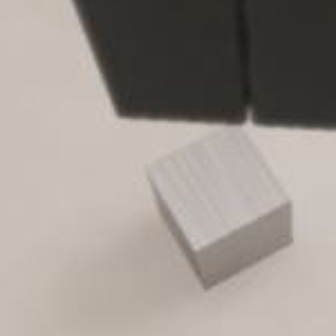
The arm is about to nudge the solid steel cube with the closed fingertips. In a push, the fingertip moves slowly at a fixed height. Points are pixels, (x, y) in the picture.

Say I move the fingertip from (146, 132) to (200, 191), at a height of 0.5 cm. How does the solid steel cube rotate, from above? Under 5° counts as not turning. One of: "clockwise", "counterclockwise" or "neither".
neither
